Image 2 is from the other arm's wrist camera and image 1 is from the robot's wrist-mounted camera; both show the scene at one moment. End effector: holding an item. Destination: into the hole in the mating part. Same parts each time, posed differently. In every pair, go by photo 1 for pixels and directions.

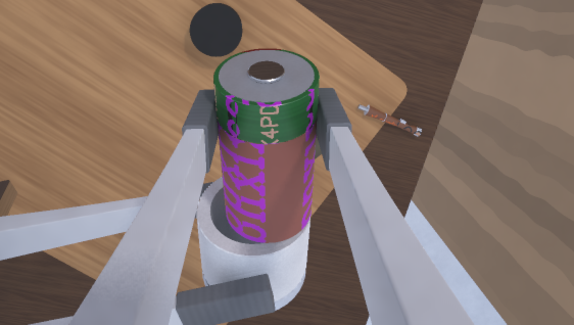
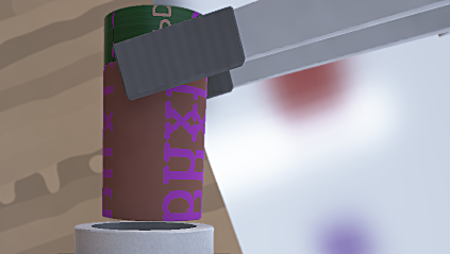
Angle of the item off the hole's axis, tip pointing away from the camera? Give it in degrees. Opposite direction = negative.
1
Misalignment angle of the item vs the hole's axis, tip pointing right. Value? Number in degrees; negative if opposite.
1
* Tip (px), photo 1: (268, 207)
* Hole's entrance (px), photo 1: (254, 207)
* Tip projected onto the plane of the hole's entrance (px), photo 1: (268, 211)
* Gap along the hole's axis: 2.4 mm

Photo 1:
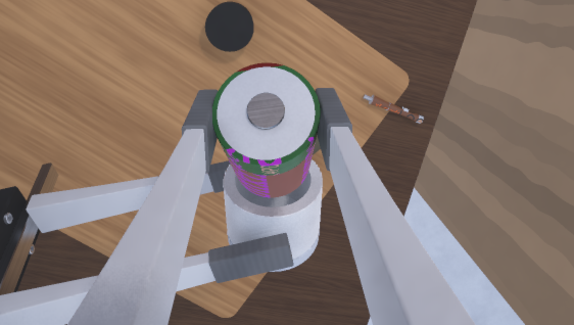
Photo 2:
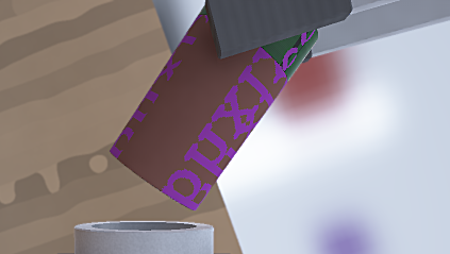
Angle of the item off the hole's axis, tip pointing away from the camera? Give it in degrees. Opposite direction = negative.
35
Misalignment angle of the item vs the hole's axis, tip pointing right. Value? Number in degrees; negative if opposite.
2
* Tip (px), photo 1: (271, 158)
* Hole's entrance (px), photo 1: (273, 177)
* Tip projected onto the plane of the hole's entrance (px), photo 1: (272, 182)
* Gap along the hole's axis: 14.2 mm

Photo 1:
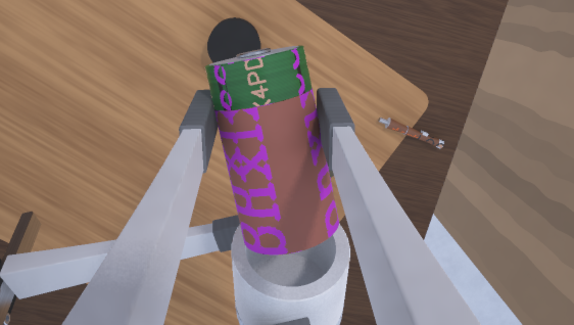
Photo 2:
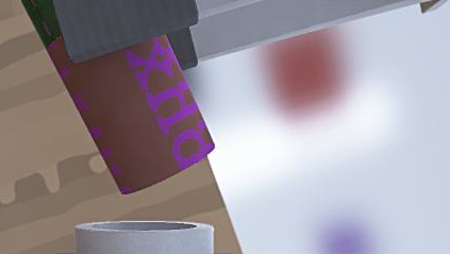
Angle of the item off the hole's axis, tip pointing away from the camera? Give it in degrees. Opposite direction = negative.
-25
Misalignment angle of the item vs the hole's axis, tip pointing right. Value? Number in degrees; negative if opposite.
13
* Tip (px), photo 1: (291, 230)
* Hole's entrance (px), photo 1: (290, 245)
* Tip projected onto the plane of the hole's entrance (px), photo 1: (290, 263)
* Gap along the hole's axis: 17.6 mm

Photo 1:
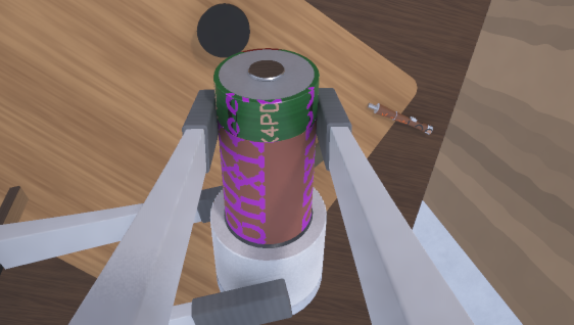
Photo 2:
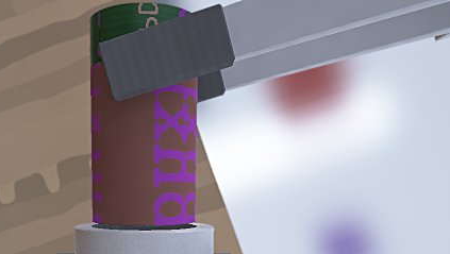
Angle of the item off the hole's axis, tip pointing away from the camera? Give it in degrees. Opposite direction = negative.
0
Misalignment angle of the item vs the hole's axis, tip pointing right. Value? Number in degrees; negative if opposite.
0
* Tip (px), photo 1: (268, 208)
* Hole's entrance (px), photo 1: (268, 210)
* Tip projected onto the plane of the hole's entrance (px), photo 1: (268, 210)
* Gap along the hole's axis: 1.1 mm

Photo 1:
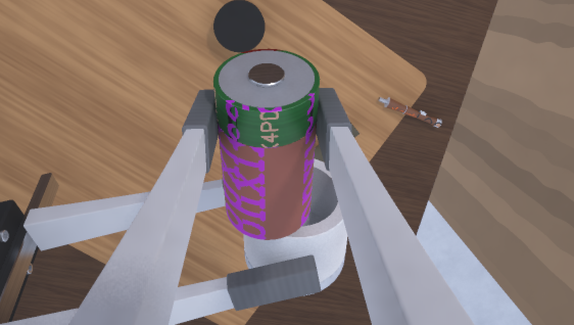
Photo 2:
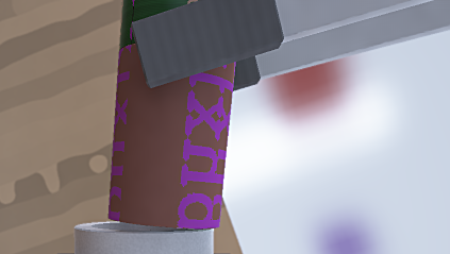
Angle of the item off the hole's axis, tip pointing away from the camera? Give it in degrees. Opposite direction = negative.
4
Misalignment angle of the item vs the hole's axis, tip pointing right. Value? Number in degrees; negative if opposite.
0
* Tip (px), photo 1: (268, 203)
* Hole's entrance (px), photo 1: (296, 192)
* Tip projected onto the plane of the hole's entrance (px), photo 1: (268, 206)
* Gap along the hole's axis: 1.8 mm

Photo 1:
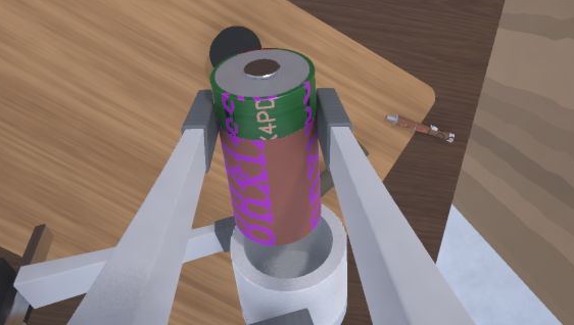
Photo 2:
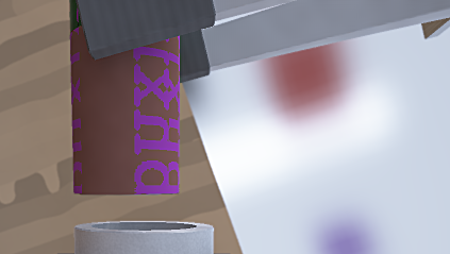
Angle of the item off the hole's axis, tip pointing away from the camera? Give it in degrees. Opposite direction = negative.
0
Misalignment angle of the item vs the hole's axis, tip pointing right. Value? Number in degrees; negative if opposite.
0
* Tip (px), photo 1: (277, 210)
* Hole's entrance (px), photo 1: (287, 238)
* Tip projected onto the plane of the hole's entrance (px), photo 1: (279, 228)
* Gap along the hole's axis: 10.1 mm
